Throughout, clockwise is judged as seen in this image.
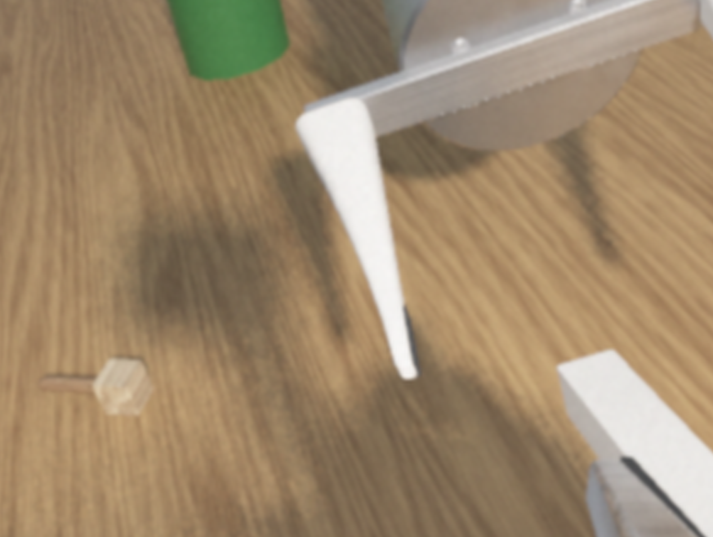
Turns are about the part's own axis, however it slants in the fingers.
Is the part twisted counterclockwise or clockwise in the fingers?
counterclockwise

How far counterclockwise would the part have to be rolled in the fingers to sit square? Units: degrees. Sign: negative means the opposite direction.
-18
